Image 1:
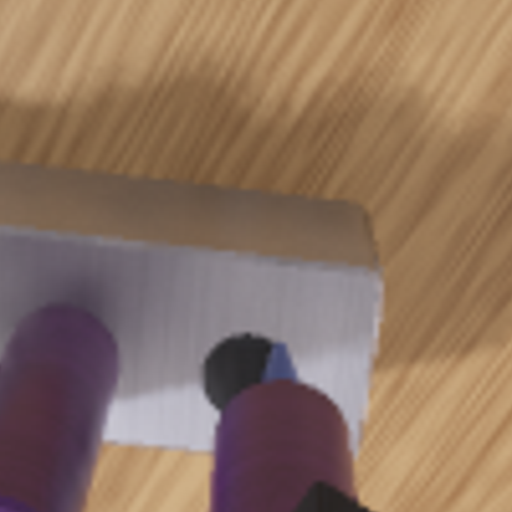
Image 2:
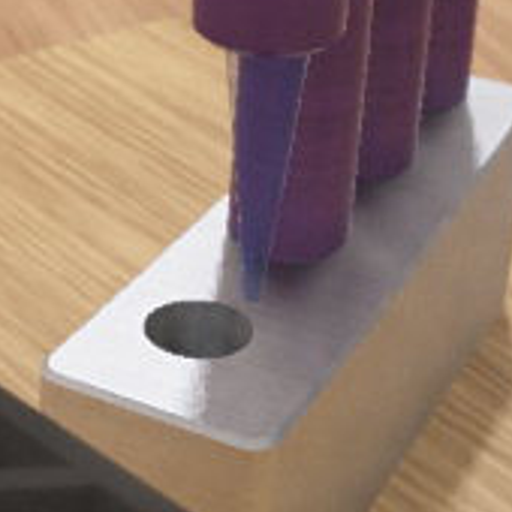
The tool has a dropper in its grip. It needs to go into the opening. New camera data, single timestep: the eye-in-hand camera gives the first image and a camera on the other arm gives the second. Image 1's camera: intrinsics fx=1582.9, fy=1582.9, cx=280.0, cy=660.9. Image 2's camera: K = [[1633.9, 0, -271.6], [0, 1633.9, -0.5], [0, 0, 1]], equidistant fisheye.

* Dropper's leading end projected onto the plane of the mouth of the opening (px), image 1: (279, 327)
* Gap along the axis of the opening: 10 mm
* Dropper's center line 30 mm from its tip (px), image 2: (266, 76)

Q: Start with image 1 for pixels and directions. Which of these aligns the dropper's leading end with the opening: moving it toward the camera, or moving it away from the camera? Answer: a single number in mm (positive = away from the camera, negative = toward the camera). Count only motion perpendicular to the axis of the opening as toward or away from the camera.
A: 8

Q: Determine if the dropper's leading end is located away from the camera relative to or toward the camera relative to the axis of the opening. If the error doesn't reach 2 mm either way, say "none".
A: Toward
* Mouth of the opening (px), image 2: (197, 328)
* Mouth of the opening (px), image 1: (247, 378)
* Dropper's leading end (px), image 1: (280, 348)

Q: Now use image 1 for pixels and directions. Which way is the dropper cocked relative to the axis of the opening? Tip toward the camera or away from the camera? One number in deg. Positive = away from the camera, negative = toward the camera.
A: -1
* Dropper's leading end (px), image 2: (251, 298)
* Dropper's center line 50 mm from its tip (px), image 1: (283, 487)
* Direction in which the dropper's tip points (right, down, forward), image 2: [0.08, 0.93, 0.35]
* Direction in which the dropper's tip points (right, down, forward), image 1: [-0.01, -0.52, 0.86]

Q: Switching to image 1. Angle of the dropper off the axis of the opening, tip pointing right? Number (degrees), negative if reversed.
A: 0
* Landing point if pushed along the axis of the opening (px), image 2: (244, 362)

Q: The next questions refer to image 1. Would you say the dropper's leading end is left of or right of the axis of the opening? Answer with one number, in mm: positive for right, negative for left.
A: 5
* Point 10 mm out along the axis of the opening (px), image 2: (203, 262)

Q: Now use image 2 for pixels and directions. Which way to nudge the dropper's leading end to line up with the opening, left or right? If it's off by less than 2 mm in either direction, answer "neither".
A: Left
